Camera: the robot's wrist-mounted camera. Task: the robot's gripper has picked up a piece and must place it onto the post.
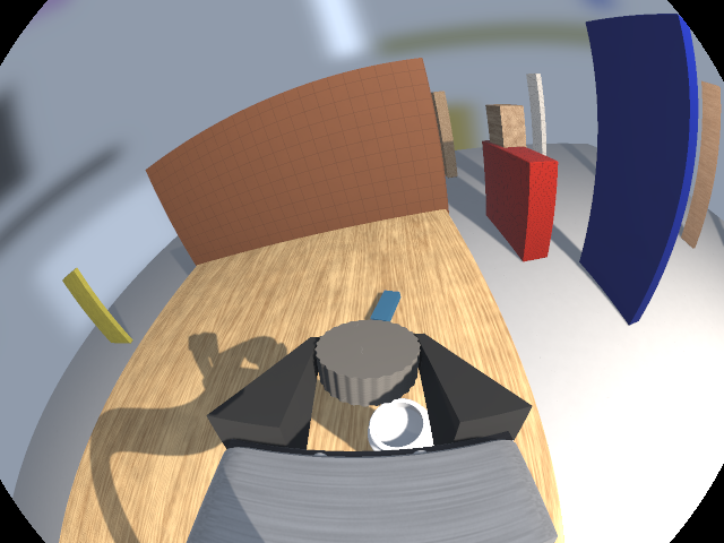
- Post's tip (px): (398, 424)
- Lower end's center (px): (368, 370)
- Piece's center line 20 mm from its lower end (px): (367, 344)
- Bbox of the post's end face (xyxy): [369, 398, 427, 451]
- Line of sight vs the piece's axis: 50°
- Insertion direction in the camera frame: [0.25, 0.78, 0.57]
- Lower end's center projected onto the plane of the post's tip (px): (390, 420)

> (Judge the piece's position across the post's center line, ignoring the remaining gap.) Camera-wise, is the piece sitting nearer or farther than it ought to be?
farther

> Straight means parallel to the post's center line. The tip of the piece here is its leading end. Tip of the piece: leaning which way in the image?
Left

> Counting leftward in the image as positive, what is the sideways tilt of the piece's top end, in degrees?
-16°

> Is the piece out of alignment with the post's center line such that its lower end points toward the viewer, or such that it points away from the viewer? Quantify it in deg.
Toward, 14°

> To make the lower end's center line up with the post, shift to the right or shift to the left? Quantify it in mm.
Right, 4.9 mm

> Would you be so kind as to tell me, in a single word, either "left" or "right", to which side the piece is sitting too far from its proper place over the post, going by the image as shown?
left
